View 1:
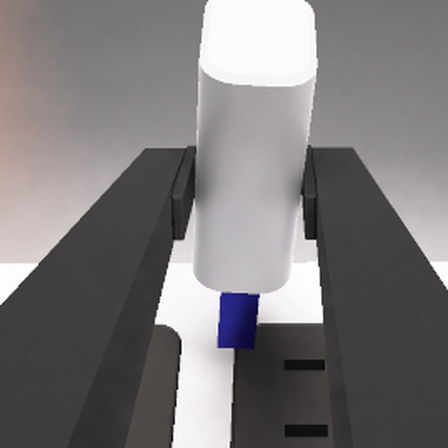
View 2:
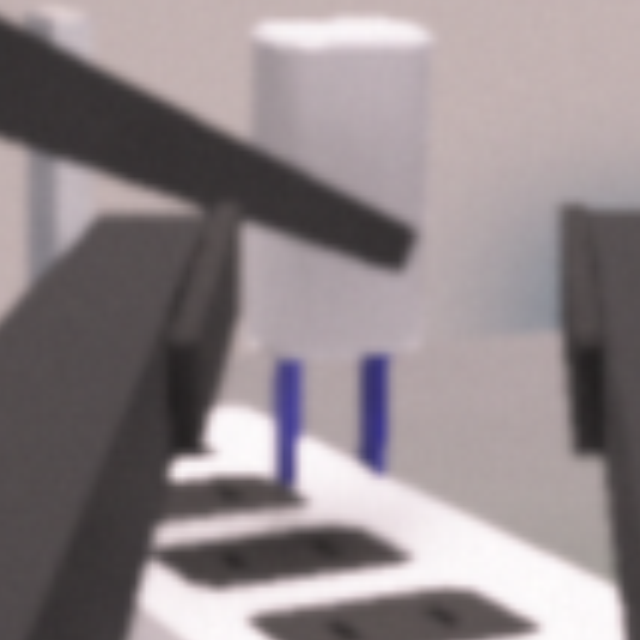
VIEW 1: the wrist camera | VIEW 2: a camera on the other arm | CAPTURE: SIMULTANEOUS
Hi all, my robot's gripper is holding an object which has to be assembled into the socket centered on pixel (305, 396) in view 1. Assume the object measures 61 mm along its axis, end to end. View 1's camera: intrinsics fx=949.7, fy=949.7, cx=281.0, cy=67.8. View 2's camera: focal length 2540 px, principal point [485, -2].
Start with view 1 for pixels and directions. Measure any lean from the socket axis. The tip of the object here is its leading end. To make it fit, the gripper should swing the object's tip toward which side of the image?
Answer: Right

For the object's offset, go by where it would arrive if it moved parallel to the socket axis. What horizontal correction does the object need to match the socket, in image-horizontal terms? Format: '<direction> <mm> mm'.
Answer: right 11.6 mm

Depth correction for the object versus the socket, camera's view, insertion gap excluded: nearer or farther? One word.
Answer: nearer

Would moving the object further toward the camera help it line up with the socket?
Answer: Yes

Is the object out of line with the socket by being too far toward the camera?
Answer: No
